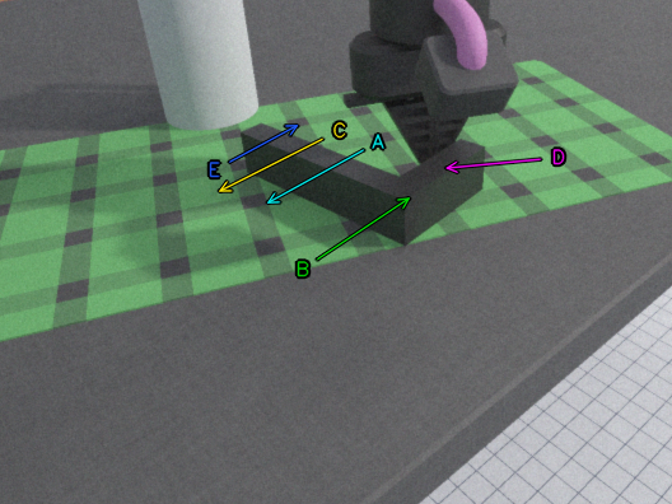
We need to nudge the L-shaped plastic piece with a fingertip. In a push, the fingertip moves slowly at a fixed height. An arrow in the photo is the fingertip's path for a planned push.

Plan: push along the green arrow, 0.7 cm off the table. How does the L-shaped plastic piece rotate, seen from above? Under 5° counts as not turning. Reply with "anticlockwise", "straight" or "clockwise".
anticlockwise
